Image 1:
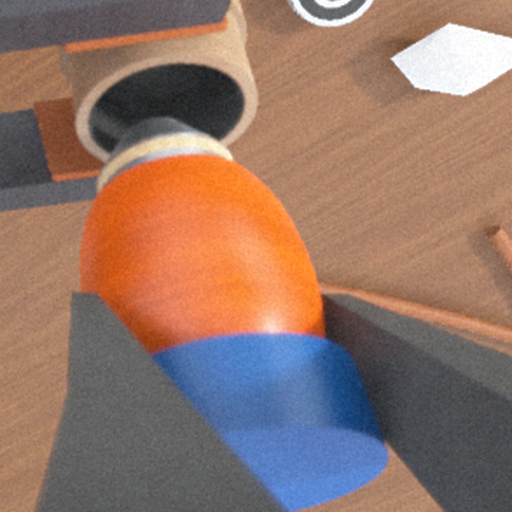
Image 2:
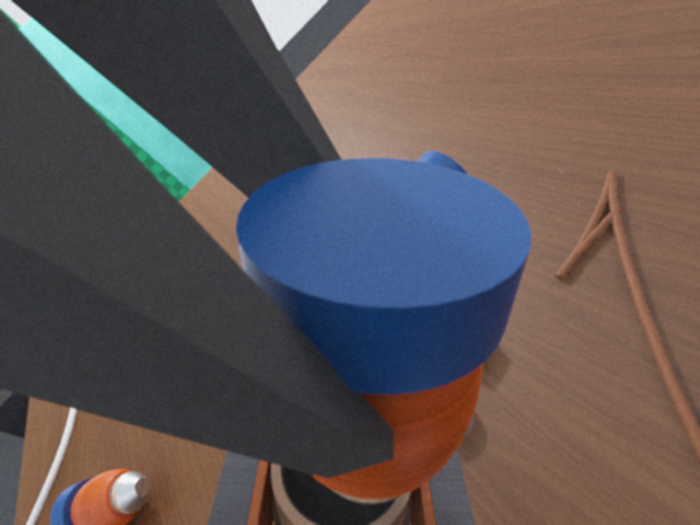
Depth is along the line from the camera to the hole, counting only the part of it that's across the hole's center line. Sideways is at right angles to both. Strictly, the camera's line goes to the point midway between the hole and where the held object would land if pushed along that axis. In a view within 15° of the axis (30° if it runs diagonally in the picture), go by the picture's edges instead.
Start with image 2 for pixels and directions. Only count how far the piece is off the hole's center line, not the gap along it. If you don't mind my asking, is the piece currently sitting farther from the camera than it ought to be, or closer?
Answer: closer
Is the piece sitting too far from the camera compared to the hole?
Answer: No
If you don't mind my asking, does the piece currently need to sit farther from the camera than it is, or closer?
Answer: farther
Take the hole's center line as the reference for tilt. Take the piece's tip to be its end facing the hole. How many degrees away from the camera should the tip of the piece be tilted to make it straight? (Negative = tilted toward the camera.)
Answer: 3°
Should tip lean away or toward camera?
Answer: away
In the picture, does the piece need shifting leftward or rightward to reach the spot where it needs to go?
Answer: It needs shifting leftward.
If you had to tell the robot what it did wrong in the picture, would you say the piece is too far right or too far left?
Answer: I'd say it's too far right.
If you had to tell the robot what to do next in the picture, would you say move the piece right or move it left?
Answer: I'd say move it left.
